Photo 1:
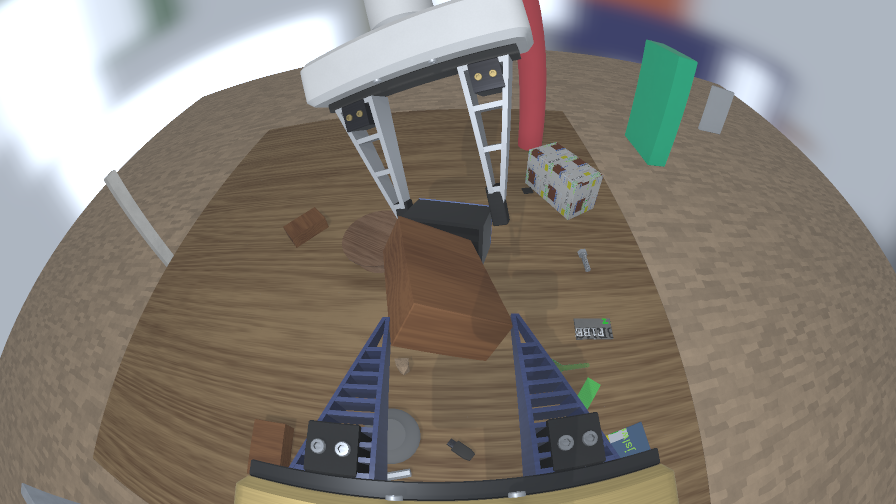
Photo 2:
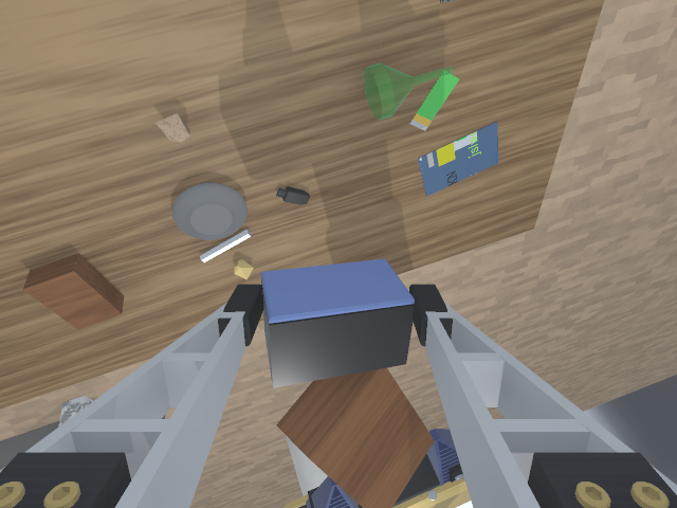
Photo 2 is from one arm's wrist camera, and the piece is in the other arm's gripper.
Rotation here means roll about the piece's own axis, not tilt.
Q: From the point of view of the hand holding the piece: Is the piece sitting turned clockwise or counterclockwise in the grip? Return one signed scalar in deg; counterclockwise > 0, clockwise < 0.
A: -28.2

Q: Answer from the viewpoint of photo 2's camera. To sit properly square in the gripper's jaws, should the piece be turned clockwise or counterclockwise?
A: Clockwise
